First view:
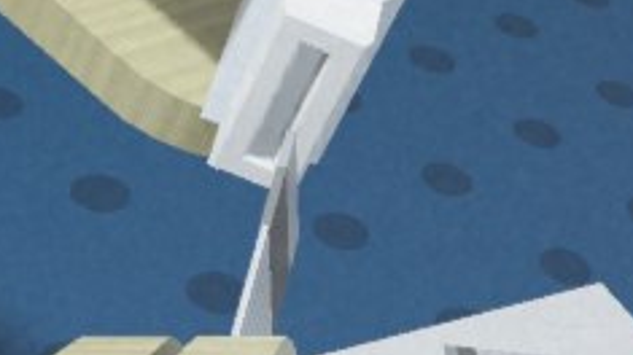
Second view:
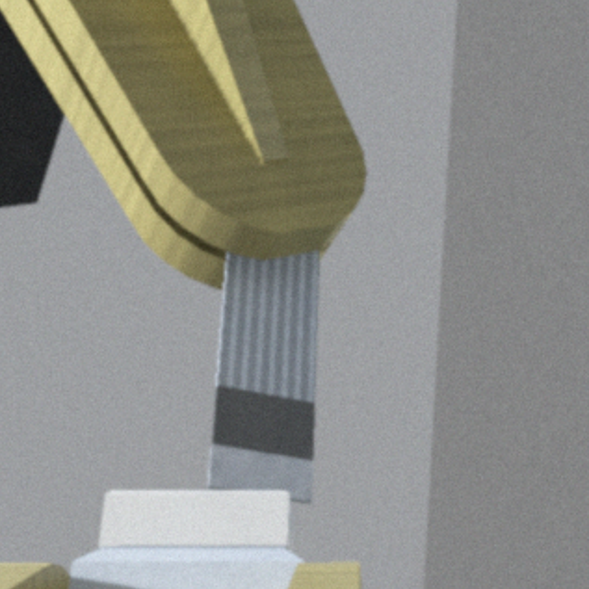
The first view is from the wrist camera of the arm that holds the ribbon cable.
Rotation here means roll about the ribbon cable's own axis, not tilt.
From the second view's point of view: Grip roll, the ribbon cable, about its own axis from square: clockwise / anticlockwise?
Anticlockwise
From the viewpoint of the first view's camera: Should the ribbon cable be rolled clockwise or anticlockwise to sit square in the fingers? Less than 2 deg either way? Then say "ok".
Anticlockwise
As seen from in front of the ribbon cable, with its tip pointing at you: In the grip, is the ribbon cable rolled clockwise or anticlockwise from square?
Anticlockwise
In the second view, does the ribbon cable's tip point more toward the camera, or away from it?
Toward
